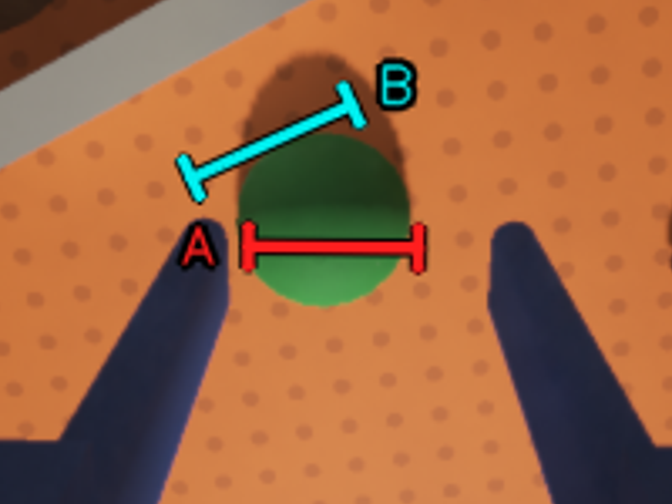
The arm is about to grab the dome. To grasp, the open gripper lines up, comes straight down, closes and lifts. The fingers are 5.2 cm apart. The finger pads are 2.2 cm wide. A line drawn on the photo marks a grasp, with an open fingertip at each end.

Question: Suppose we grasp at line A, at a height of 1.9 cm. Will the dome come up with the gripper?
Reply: No
